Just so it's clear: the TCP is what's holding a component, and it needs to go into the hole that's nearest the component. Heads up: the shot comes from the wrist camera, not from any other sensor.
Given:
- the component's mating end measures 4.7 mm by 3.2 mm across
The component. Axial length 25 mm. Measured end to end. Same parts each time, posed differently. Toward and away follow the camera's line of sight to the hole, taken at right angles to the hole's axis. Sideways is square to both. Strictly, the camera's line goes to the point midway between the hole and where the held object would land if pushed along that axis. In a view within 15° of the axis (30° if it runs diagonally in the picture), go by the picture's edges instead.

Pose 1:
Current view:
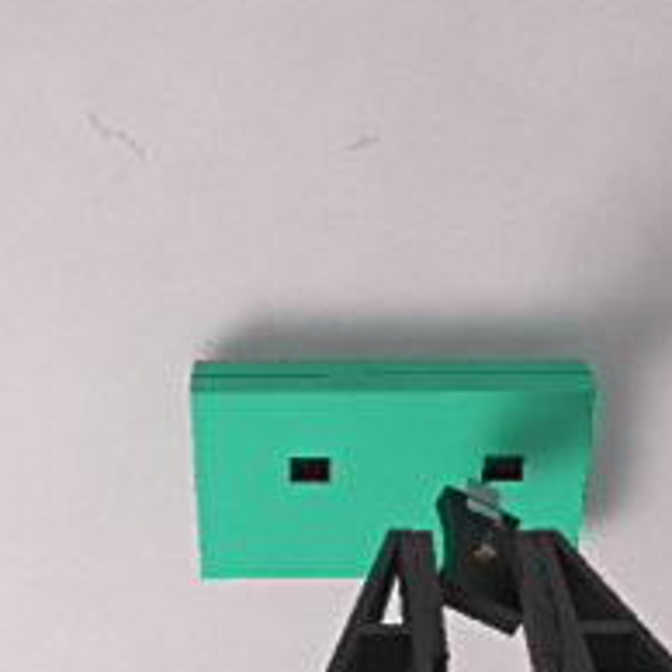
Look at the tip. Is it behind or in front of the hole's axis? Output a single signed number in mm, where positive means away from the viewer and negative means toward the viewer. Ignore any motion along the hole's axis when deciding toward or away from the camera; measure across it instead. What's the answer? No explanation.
1
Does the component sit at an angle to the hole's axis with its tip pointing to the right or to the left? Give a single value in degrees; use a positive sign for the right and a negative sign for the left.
6.3
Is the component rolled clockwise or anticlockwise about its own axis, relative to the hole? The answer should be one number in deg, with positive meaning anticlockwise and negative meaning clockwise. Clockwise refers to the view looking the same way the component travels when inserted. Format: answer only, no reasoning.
-25.3
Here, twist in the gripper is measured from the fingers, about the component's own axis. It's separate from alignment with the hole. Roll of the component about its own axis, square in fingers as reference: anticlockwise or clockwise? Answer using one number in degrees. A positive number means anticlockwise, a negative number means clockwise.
-25.4
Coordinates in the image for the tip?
(478, 492)
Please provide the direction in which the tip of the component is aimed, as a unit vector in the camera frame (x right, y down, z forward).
[0.10, -0.51, 0.85]

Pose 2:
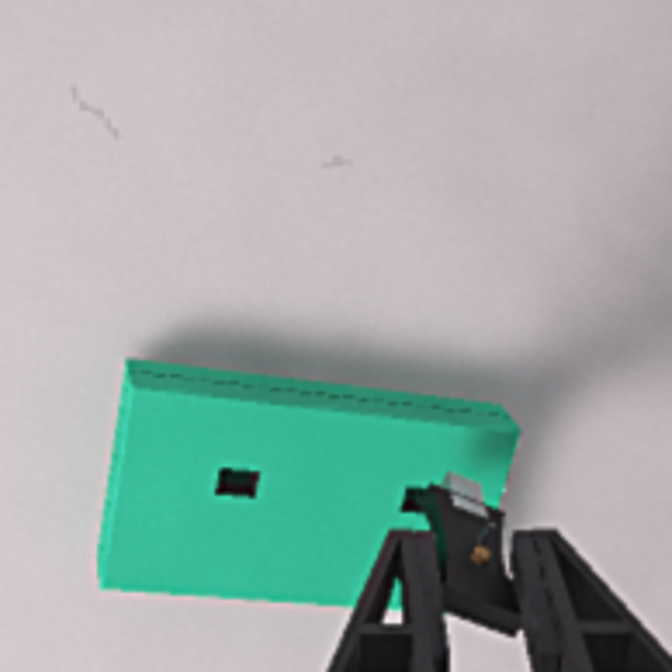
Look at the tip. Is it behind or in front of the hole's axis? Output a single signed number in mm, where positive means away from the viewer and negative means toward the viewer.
-2
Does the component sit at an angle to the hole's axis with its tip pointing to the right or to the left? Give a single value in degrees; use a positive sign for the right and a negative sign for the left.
12.9
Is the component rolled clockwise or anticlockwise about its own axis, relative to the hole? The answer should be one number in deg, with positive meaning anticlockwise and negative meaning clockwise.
-12.6
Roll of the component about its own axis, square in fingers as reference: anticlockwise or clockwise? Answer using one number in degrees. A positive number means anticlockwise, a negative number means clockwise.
-25.3
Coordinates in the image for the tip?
(458, 486)
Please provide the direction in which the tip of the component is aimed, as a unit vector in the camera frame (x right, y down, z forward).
[-0.01, -0.57, 0.82]

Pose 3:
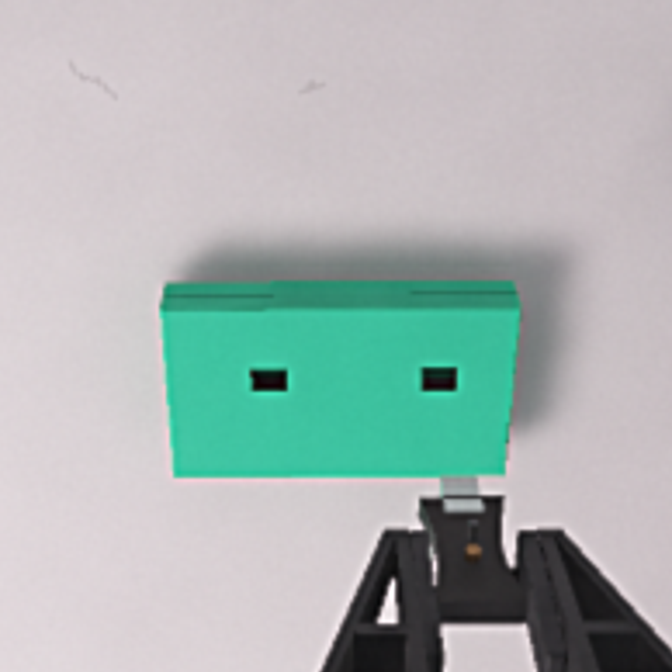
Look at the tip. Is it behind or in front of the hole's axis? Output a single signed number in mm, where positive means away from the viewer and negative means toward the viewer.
0
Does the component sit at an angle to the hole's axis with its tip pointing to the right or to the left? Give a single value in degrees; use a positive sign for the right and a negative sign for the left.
0.0
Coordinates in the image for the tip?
(457, 486)
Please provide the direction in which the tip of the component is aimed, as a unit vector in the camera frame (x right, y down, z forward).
[-0.01, -0.57, 0.82]

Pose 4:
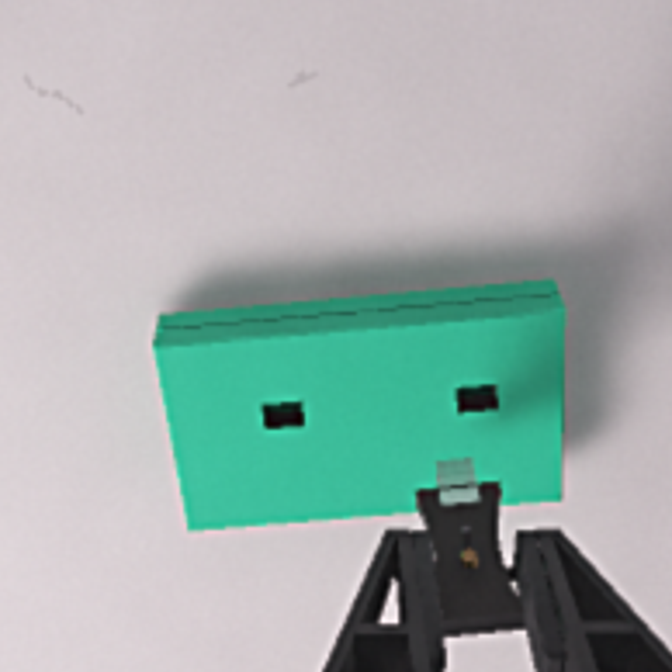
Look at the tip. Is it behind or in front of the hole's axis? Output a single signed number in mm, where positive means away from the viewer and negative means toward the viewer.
6
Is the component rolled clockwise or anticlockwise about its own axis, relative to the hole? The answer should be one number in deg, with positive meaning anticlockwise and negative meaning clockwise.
1.8
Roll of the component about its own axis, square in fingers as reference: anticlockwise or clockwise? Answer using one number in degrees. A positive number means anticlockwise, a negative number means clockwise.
7.1
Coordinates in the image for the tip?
(454, 467)
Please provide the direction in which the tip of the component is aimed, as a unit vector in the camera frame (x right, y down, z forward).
[-0.04, -0.72, 0.69]

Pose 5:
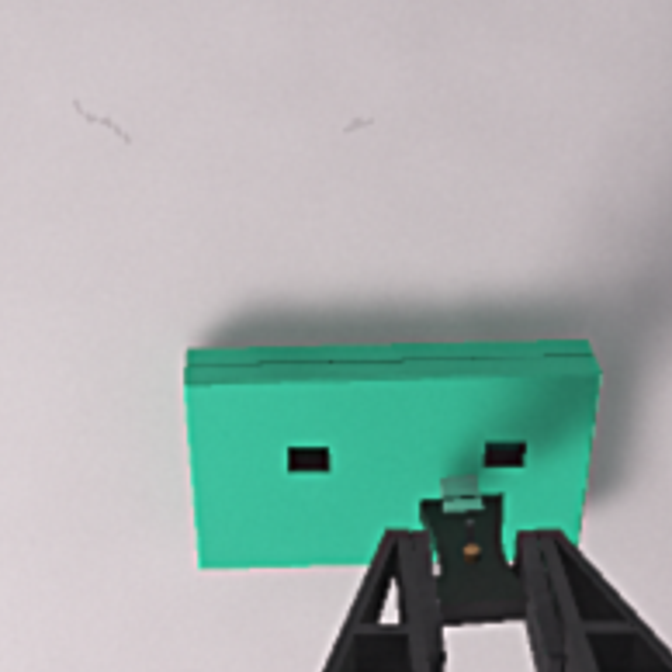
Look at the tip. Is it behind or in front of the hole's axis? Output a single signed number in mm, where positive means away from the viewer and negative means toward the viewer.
2
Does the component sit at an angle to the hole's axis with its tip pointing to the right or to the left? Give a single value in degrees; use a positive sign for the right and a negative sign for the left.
1.4
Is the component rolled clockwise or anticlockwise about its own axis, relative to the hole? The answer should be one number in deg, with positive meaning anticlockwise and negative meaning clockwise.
5.3
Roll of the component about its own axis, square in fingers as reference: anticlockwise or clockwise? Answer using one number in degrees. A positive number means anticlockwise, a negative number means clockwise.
5.9
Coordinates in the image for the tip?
(458, 486)
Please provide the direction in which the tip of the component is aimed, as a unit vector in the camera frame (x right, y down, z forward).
[-0.01, -0.57, 0.82]
